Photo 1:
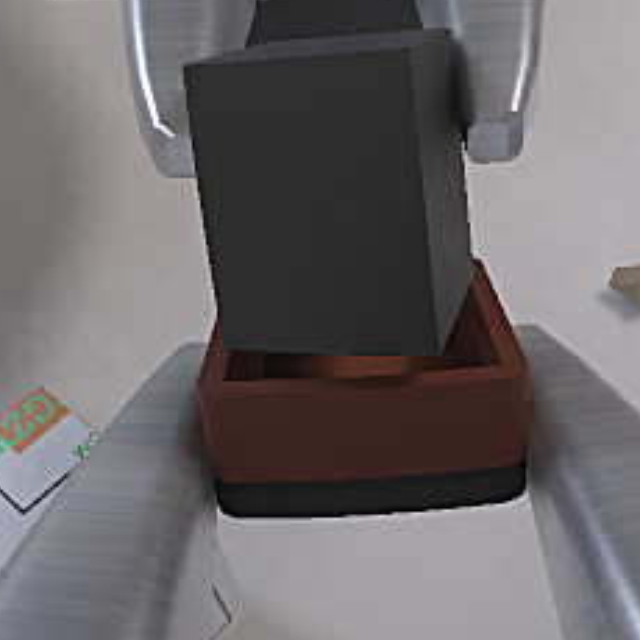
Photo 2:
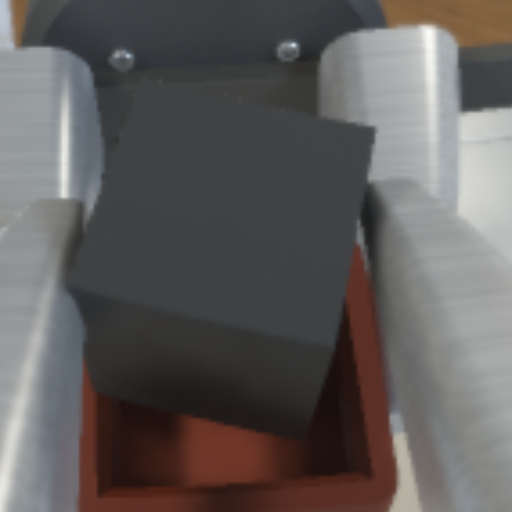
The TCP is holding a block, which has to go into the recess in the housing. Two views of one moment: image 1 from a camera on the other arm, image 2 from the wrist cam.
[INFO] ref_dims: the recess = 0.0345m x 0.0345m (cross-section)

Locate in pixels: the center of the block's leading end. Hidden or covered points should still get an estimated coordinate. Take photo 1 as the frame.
x=358, y=311
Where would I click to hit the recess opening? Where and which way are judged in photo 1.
x=358, y=316
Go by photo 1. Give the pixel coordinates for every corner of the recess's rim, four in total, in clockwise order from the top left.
x=258, y=278, x=453, y=268, x=486, y=359, x=238, y=373
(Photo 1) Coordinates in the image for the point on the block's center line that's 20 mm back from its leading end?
x=342, y=184
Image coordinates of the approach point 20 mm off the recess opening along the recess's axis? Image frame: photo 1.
x=351, y=198
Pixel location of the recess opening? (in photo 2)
x=225, y=373
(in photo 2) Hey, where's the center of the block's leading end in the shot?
x=221, y=326
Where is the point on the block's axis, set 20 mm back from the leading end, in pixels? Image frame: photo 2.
x=225, y=274
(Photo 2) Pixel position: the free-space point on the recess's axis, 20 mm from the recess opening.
x=220, y=319
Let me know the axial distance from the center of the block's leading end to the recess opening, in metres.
0.0038 m
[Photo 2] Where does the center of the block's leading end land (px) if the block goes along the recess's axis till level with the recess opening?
x=222, y=336
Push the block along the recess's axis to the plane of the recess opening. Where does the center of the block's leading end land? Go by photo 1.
x=360, y=333
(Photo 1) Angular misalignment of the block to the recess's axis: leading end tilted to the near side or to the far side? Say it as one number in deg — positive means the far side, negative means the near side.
-3.3
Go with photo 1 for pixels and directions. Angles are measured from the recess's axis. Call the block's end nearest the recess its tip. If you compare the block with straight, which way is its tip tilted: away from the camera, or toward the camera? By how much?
Toward the camera, 3.3 degrees
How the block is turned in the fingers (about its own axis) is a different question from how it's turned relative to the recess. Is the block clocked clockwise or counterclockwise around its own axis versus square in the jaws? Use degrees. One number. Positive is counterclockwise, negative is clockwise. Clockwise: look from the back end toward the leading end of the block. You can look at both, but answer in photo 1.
-17.0
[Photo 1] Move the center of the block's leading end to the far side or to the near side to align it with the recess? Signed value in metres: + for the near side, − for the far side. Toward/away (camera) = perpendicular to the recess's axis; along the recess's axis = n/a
-0.0062
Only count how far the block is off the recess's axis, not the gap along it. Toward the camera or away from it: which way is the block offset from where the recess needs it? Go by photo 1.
Toward
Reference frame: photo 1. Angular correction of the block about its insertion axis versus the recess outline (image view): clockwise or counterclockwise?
counterclockwise
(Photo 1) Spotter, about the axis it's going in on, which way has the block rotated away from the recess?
Clockwise
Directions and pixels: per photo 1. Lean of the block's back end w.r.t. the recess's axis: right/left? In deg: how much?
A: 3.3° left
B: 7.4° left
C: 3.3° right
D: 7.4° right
A
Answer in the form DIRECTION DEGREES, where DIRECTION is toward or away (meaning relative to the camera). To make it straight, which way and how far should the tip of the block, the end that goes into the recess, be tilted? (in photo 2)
toward 3.4
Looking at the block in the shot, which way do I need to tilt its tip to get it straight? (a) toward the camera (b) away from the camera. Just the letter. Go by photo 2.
a
